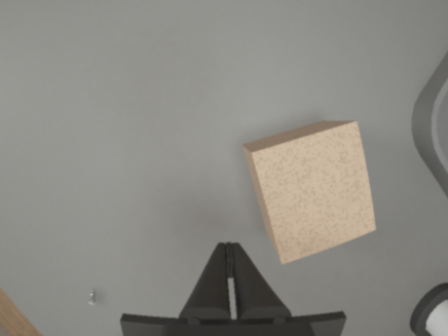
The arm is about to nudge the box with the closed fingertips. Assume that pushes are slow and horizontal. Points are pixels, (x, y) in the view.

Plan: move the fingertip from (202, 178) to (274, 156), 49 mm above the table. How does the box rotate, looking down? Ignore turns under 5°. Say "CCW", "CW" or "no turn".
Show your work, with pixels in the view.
In the view, it goes mostly right.
The center of mass is at (306, 184). Projected to the push's height, it's at (311, 188).
The push's line passes above the center of mass.
Pushing right, above the center of mass, turns it clockwise.
Answer: CW
